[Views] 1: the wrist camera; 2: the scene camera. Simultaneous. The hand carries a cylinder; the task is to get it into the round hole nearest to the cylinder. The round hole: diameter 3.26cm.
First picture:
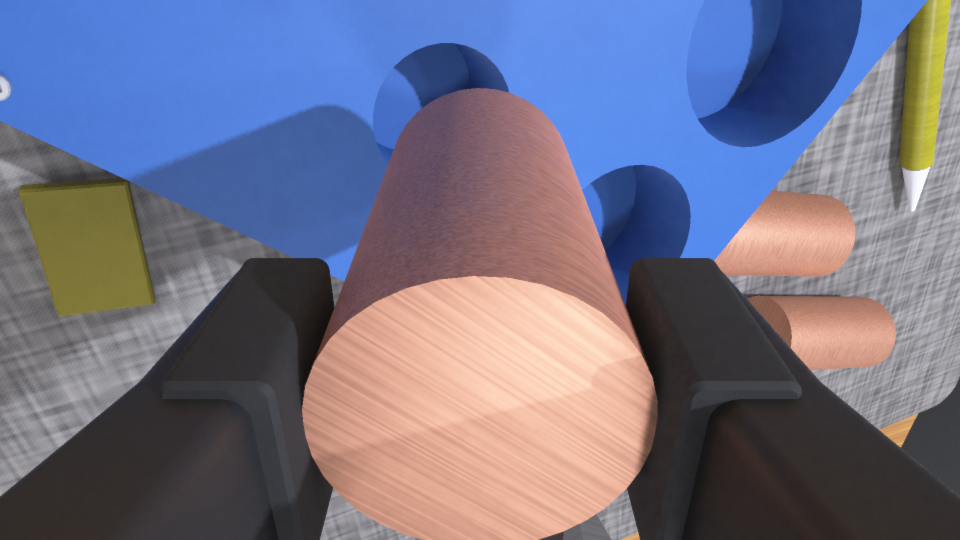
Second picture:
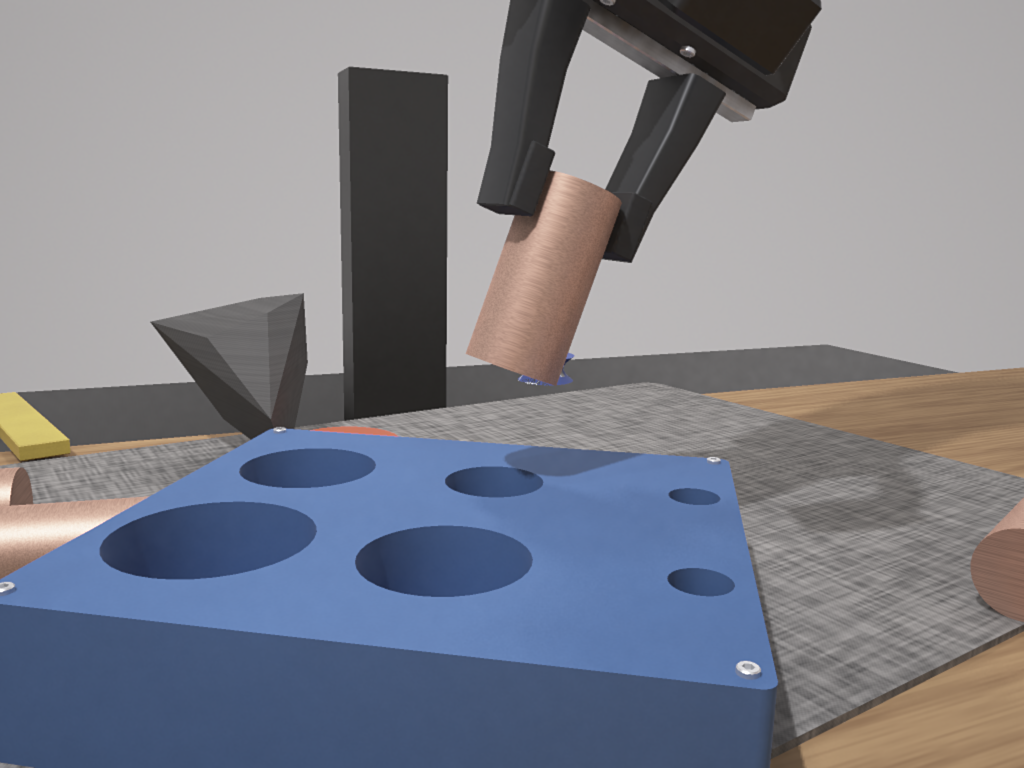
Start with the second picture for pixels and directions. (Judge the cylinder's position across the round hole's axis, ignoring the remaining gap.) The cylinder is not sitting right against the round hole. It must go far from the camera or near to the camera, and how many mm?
Near to the camera, by 3 mm.
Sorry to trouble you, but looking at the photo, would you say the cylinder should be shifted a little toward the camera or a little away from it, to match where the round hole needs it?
toward
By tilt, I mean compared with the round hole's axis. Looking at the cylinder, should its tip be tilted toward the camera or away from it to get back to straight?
away
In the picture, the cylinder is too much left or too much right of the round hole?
Too much right
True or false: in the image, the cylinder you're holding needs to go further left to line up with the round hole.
True
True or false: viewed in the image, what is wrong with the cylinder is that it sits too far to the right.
True
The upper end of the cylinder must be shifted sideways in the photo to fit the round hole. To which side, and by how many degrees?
Left, 18°
